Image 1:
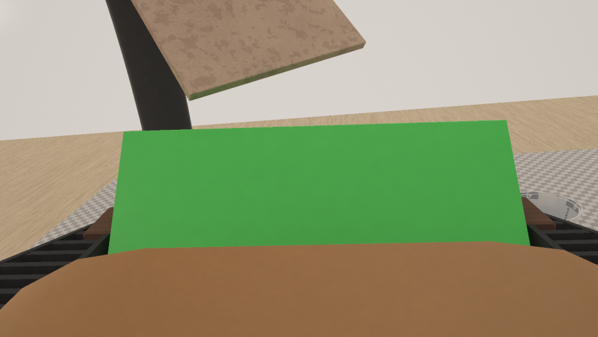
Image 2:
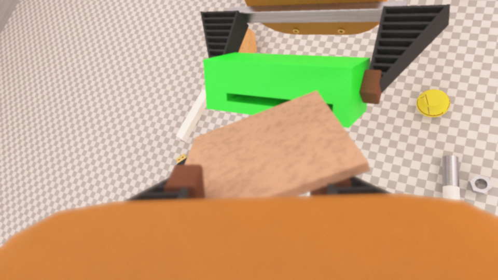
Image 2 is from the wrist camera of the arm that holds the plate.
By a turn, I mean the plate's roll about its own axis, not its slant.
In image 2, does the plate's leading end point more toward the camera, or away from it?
away

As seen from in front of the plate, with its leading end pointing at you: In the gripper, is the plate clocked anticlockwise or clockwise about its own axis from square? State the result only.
clockwise

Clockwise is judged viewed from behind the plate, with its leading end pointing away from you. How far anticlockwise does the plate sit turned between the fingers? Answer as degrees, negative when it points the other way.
20
